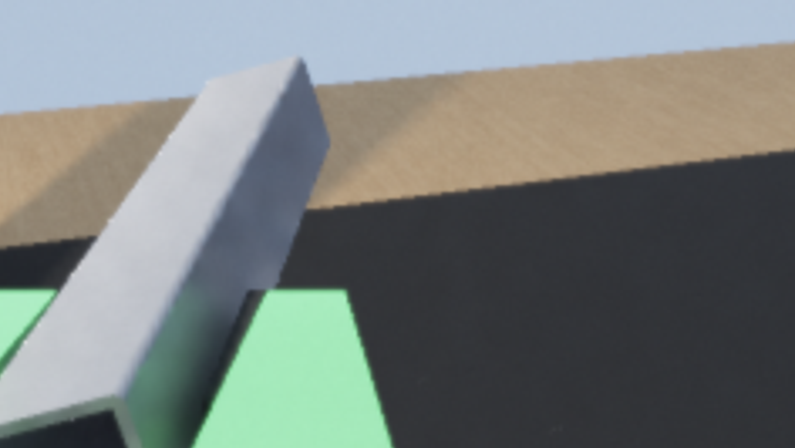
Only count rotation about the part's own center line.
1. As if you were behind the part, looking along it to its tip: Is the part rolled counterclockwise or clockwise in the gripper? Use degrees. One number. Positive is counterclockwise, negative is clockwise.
15.9
